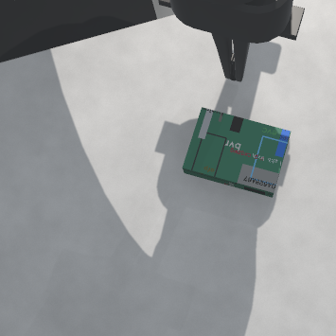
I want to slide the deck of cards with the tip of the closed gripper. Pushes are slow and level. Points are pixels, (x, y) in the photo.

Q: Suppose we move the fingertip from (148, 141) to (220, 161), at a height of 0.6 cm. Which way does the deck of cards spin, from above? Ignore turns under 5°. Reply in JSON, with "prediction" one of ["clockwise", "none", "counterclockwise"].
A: {"prediction": "counterclockwise"}
